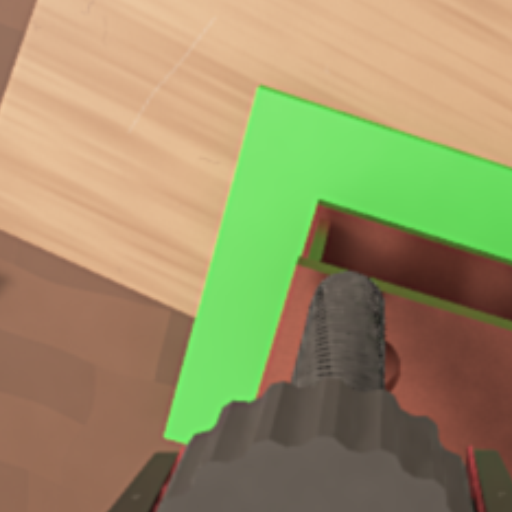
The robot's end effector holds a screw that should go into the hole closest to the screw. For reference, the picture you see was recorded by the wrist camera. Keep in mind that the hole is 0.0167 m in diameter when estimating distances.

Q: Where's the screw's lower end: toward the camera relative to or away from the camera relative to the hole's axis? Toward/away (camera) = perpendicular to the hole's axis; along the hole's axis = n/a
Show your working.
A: Tip at (348, 305), hole at (363, 368)
Gap along the axis ≈ 2.9 mm
Pushed straight in, it lands at (348, 300)
Its miss has a component of 65.8 px toward the camera
Scale that way ≈ 4.25 px/mm
Offset = 65.8 / 4.25 = 15.5 mm
Answer: toward
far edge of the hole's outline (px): (359, 402)
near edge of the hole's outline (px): (366, 333)
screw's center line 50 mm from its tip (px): (334, 412)
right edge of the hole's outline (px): (400, 371)
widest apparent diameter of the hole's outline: 75 px
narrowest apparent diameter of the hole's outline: 68 px
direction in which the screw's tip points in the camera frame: [-0.01, -0.33, 0.94]
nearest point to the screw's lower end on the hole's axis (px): (362, 373)
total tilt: 0°
